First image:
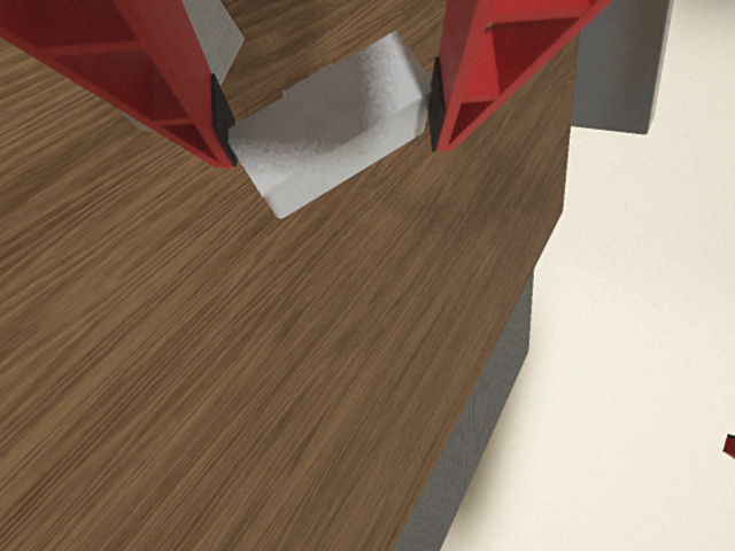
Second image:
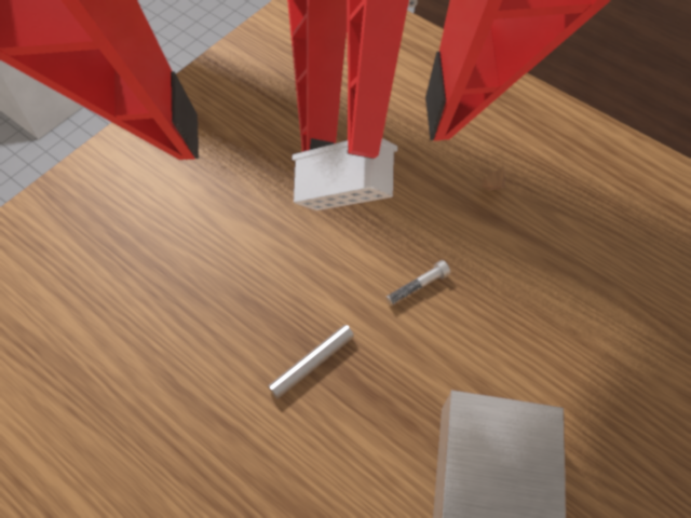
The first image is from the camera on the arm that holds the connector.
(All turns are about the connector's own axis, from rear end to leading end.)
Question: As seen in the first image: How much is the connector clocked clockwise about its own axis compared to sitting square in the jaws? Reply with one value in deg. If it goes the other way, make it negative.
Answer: -28
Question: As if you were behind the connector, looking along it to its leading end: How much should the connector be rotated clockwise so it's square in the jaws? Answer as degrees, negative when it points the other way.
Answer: +28
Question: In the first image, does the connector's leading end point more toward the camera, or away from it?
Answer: away
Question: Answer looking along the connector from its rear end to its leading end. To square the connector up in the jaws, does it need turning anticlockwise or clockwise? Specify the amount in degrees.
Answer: clockwise, 28 deg
